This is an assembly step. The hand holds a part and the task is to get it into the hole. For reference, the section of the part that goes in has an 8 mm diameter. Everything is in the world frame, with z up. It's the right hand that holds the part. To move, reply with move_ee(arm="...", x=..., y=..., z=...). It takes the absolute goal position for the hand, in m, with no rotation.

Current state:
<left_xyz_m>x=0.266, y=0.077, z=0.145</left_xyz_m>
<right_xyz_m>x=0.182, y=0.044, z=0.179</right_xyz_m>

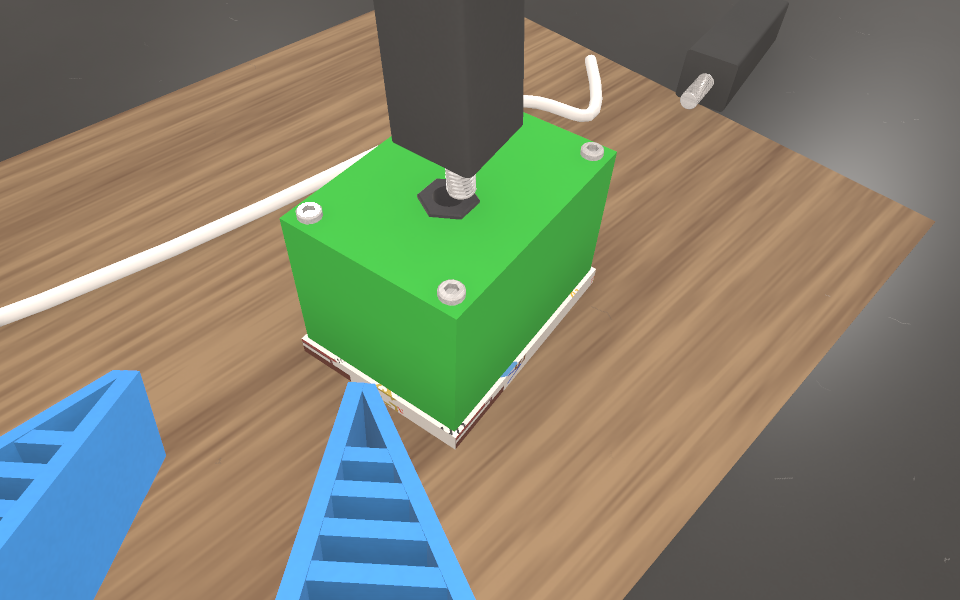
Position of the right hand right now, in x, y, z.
x=0.182, y=0.044, z=0.179

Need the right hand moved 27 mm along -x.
move_ee(arm="right", x=0.155, y=0.044, z=0.179)

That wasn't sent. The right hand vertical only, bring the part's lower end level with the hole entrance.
move_ee(arm="right", x=0.182, y=0.044, z=0.177)
